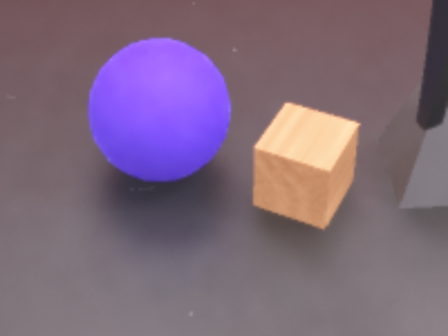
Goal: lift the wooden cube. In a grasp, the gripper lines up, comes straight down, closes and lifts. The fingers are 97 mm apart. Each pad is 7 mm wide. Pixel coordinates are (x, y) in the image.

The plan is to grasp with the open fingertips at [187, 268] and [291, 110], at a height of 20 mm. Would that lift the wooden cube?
No.
